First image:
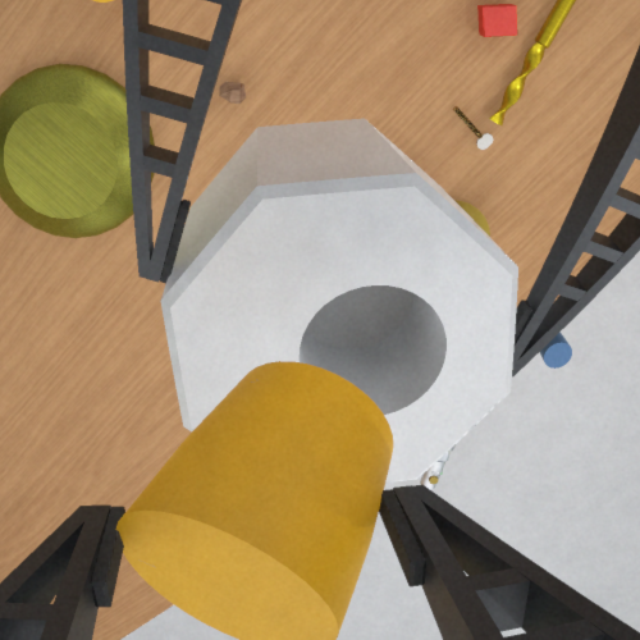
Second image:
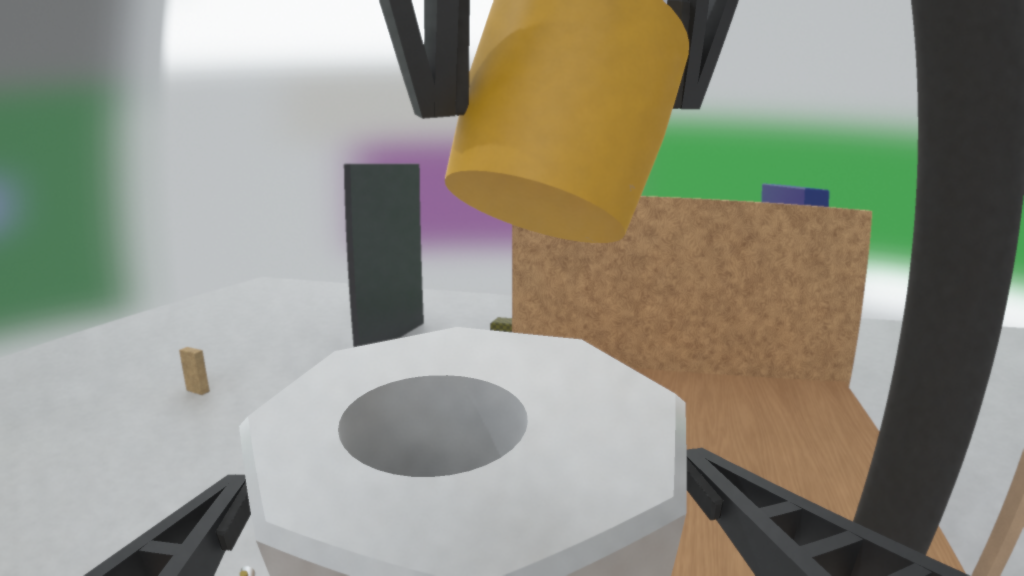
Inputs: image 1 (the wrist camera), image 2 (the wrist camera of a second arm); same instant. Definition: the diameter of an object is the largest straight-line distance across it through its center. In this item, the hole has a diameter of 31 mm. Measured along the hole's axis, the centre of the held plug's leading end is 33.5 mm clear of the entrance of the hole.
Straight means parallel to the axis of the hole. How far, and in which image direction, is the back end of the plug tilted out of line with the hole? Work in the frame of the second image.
19° to the right

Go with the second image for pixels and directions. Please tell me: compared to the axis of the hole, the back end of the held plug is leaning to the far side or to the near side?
far side

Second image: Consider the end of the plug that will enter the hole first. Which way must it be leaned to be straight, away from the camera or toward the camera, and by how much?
Away from the camera, 23°

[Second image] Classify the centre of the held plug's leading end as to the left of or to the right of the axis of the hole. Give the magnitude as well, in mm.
16.3 mm right

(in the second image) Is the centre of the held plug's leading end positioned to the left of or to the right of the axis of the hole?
right
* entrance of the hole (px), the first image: (373, 354)
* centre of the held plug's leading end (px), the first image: (312, 425)
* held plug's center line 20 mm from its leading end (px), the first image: (259, 523)
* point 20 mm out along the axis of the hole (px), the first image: (390, 406)
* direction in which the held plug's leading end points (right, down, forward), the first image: [0.38, -0.54, 0.75]
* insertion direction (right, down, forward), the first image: [-0.07, -0.36, 0.93]
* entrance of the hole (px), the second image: (432, 418)
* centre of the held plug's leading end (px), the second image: (533, 210)
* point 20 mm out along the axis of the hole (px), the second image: (423, 303)
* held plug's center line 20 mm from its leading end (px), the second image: (571, 90)
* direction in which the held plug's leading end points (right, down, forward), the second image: [-0.29, 0.95, -0.12]
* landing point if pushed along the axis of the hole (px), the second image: (532, 415)
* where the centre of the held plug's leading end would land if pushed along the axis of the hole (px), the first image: (300, 331)
